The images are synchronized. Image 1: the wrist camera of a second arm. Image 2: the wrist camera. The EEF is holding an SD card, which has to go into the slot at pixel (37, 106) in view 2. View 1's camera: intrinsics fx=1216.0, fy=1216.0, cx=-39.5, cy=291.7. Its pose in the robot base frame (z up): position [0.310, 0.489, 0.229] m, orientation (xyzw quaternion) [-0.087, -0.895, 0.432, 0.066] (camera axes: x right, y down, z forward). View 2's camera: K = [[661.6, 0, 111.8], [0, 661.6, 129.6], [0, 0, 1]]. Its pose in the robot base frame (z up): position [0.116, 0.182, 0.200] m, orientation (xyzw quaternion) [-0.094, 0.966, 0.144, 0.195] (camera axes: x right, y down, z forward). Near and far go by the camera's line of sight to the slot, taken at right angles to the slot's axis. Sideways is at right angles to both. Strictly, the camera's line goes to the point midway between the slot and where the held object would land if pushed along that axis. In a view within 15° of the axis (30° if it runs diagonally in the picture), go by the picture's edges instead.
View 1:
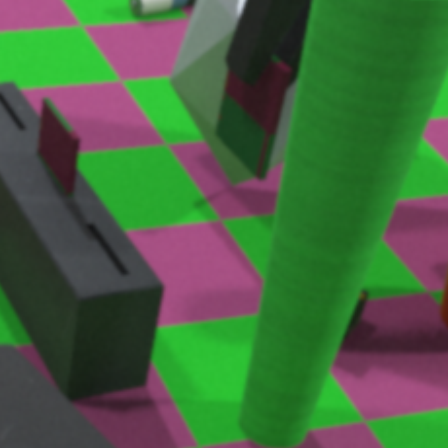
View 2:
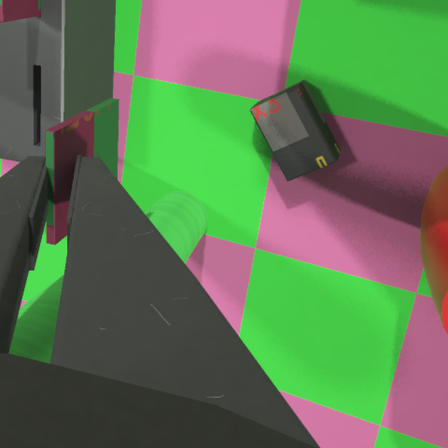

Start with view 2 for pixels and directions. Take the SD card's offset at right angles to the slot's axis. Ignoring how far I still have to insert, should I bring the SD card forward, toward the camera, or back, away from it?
I should bring it back.
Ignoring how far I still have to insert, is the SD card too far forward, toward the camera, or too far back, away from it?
It's too far forward.
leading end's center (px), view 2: x=114, y=146
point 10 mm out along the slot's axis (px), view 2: x=19, y=113
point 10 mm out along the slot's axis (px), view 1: x=111, y=218
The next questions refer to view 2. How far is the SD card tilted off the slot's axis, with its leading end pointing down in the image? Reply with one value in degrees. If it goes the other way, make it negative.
0
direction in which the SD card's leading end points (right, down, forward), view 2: [0.40, -0.24, 0.88]
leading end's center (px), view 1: x=239, y=157
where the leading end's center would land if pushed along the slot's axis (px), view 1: x=223, y=230
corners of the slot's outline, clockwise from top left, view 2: x=33, y=64, x=40, y=65, x=40, y=146, x=33, y=145
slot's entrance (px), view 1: x=107, y=248
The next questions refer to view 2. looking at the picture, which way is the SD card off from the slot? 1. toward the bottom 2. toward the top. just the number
1
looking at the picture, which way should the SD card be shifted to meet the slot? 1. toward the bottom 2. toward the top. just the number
2
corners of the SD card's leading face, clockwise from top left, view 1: x=214, y=135, x=221, y=134, x=265, y=180, x=258, y=181
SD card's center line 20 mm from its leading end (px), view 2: x=77, y=171
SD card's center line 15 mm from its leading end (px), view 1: x=250, y=107
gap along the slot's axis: 23.9 mm
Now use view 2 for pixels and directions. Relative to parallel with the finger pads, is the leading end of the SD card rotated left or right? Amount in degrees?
24° right
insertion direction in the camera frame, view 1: [-0.04, 0.79, 0.62]
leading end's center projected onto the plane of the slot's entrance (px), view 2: x=149, y=123
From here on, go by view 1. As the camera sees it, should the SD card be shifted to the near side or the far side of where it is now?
the near side
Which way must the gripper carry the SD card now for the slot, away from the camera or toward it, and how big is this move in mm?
Toward the camera, 18.2 mm.
